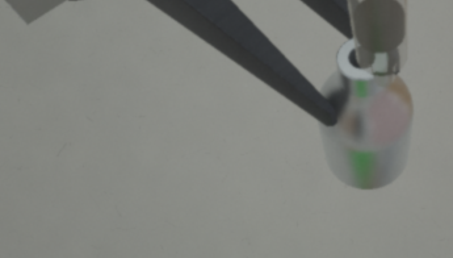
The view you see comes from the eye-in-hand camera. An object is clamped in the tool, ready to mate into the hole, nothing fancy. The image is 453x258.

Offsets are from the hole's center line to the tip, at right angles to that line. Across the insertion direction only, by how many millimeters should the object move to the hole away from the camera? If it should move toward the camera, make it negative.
+9 mm

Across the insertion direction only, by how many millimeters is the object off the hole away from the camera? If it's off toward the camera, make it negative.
-9 mm

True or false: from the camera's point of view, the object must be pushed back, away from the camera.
True

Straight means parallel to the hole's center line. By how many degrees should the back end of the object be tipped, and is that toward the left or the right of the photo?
3°, toward the right.

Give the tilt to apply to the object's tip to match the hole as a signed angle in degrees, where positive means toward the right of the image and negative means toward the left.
-3°

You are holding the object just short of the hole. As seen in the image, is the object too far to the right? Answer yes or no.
Yes

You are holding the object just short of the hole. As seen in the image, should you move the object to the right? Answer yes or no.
No

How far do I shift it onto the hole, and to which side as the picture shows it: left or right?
5 mm to the left
